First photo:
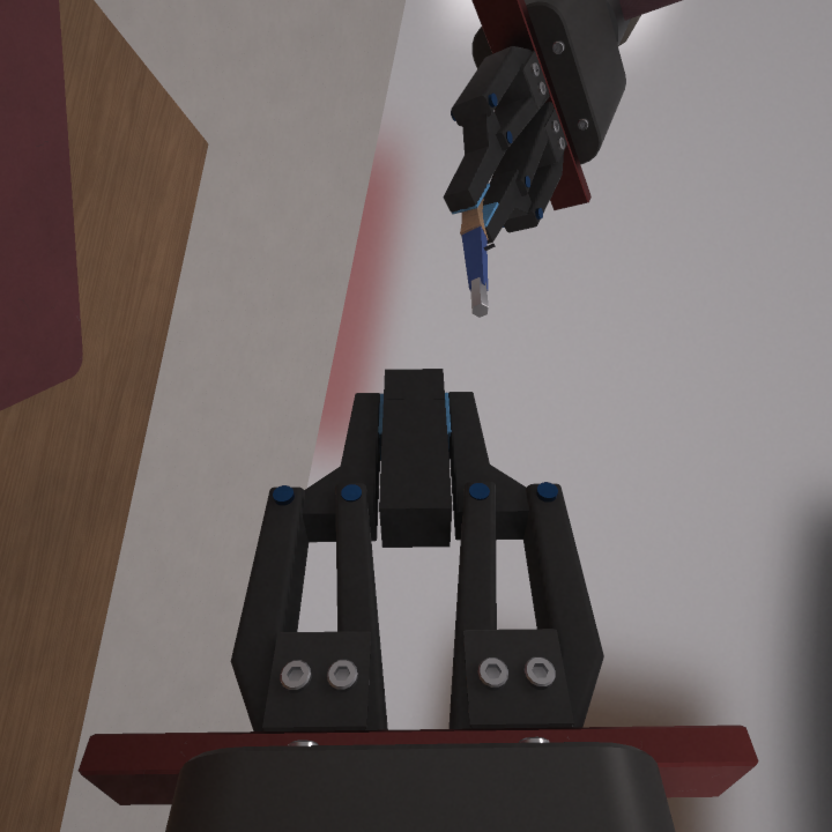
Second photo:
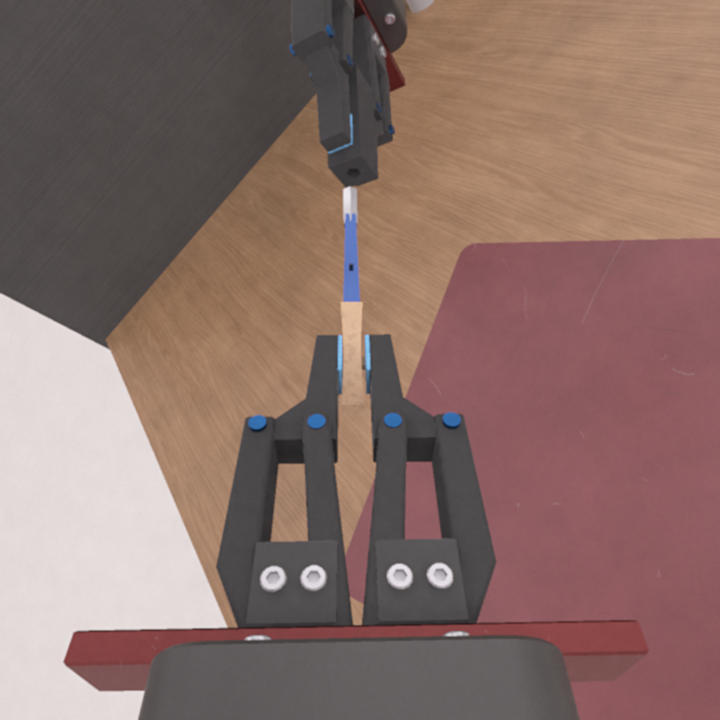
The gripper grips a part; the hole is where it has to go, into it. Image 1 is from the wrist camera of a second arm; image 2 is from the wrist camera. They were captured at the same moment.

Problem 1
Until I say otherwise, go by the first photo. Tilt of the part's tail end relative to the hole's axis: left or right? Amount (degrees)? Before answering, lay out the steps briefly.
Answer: Leading end at [480, 310]
50 mm back along its center line: [473, 231]
If it were straight, that would be at [468, 230]
The difference has a component of 5.4 px right
At about 2.8 px/mm, that's 5.4 / 2.8 = 1.9 mm
Its tail end leans asin(1.9 / 50) = 2° that way, so its leading end points left
=> Right, 2 degrees
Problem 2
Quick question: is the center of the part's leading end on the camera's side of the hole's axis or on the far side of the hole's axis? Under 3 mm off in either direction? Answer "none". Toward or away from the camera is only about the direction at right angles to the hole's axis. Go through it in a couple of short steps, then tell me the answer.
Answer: The first photo: leading end at [480, 310], hole at [414, 388]
The second photo: leading end at [350, 191], hole at [353, 173]
Let g be the gap along the axis, d the offset away from the first photo's camera, and s the offset to the right in the first photo
s ≈ 20.8 mm
In the first photo it looks 23.1 mm out along the axis: 0.67 g - 0.74 d + 0.07 s = 23.1
In the second photo it looks 6.0 mm out along the axis: 0.78 g + 0.22 d - 0.59 s = 6.0
Solving: g = 25.2 mm, d = -6.4 mm
=> Camera's side
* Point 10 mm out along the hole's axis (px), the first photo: [413, 365]
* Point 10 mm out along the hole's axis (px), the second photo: [354, 193]
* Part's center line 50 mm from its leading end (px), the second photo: [351, 318]
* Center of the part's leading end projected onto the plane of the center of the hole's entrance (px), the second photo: [347, 134]
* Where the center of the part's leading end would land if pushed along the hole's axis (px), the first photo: [488, 364]
